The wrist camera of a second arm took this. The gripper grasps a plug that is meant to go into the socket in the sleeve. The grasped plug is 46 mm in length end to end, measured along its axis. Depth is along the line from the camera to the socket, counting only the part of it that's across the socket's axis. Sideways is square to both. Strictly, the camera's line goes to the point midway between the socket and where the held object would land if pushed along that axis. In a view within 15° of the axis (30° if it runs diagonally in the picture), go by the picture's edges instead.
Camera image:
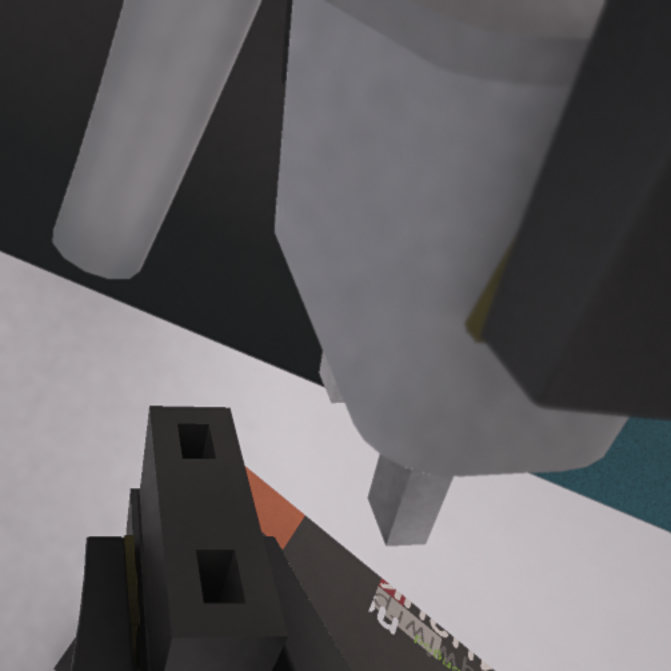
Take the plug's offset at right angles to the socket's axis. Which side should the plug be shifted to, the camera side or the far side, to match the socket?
The camera side, 7.4 mm.
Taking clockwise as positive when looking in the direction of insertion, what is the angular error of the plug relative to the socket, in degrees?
3°
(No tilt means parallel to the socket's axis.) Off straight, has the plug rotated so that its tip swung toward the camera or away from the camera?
Away from the camera
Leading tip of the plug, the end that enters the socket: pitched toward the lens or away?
Away
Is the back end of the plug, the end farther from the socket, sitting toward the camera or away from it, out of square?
Toward the camera
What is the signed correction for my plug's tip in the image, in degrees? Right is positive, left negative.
-8°
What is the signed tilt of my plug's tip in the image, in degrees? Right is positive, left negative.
8°
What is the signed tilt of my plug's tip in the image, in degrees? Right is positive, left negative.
8°
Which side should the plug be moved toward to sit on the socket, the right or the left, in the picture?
left
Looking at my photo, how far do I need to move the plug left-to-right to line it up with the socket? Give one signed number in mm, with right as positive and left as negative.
-15.8 mm
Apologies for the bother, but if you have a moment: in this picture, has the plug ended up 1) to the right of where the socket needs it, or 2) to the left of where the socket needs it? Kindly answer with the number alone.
1
